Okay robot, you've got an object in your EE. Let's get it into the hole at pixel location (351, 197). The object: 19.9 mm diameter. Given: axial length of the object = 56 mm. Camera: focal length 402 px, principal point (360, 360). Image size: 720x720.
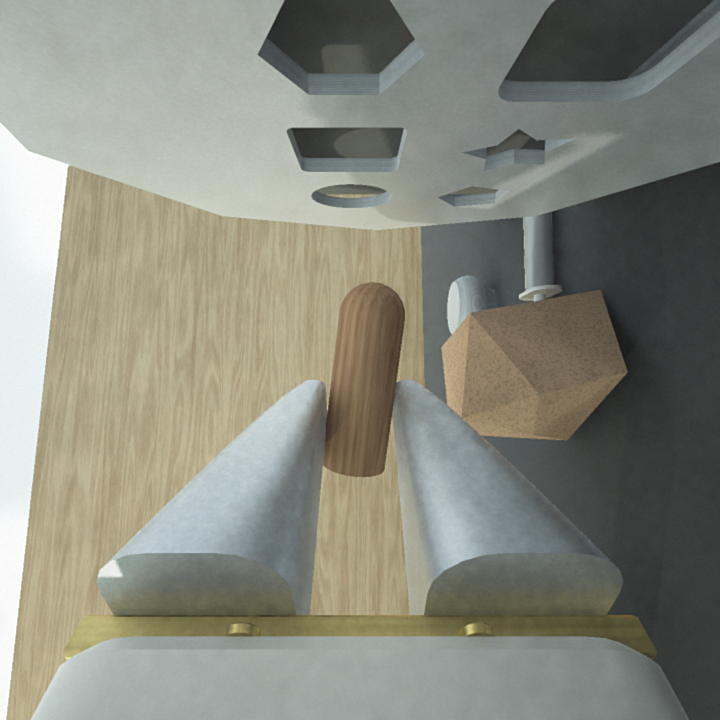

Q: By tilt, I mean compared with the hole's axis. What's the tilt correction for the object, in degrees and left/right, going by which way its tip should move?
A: 7.2° left
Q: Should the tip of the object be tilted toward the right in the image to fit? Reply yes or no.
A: no
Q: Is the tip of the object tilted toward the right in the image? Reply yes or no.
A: yes
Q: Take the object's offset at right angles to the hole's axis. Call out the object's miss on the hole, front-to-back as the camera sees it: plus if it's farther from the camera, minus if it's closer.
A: +14.0 mm
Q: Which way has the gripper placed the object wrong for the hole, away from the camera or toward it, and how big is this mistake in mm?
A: Away from the camera, 14.0 mm.
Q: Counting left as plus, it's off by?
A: -7.0 mm
